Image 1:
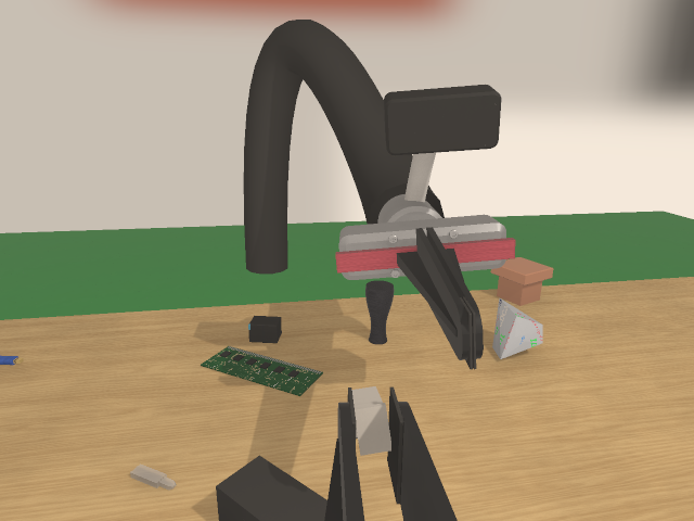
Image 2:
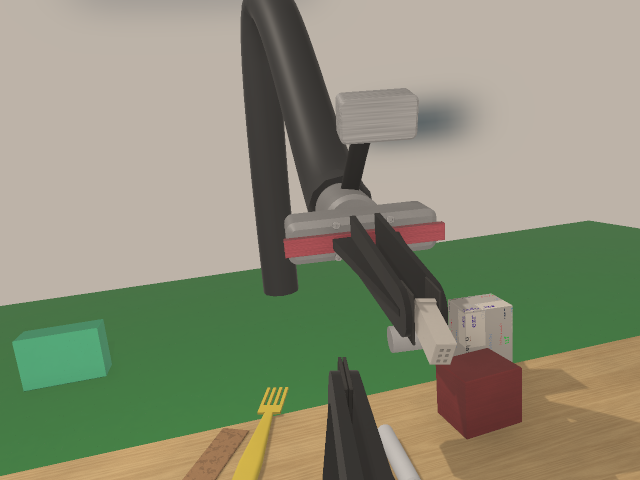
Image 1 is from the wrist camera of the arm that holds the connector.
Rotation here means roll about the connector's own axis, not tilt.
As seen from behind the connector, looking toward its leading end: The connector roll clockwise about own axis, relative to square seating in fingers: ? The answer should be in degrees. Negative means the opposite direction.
-8

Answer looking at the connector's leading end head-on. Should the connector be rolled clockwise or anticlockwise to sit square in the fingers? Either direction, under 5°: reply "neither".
anticlockwise
